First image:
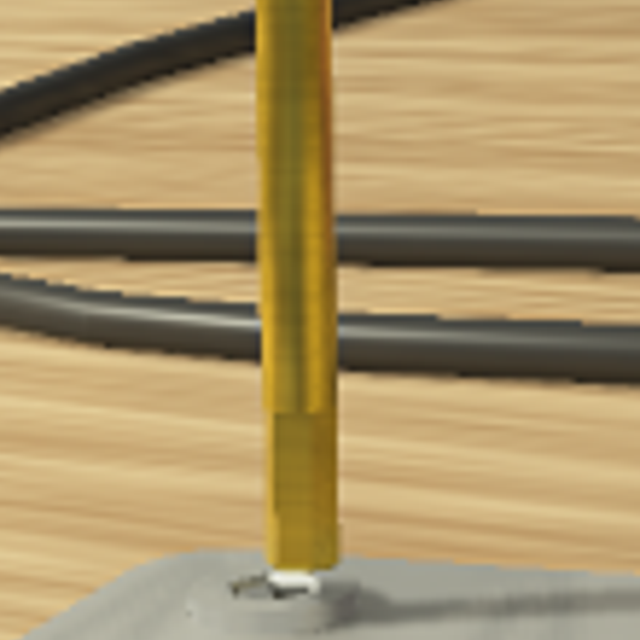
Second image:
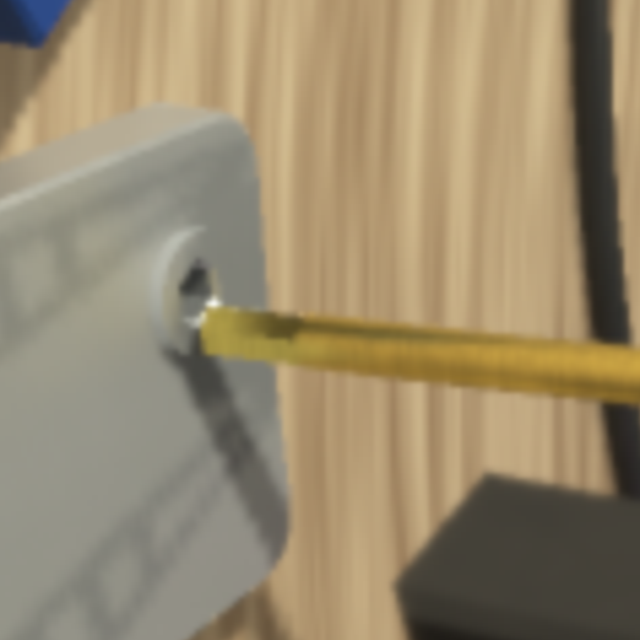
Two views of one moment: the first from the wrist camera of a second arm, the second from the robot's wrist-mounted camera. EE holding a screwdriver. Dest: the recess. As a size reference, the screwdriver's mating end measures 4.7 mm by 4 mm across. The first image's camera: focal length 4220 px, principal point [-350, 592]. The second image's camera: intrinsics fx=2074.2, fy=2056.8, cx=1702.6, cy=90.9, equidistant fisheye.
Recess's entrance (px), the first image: [274, 585]
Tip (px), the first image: [302, 567]
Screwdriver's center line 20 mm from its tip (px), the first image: [297, 245]
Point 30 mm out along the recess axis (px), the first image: [241, 114]
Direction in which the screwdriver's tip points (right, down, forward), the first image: [0.04, 0.99, 0.16]
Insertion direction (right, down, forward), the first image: [0.11, 0.96, 0.27]
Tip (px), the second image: [210, 329]
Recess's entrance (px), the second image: [200, 293]
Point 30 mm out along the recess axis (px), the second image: [485, 348]
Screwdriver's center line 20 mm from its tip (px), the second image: [412, 352]
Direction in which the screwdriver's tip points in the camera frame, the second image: [-0.98, -0.07, -0.18]
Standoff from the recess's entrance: 2 mm
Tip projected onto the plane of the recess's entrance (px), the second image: [195, 326]
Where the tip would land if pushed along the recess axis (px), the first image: [304, 593]
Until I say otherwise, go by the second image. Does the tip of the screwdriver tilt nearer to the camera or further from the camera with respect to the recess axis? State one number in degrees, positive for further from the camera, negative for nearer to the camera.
-7
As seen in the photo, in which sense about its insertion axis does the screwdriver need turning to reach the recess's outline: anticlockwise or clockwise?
clockwise
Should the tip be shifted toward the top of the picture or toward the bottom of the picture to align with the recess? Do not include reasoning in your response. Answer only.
Up
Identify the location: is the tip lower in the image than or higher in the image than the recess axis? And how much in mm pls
3 mm lower
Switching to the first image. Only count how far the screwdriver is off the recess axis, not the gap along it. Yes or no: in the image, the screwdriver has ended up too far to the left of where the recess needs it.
No
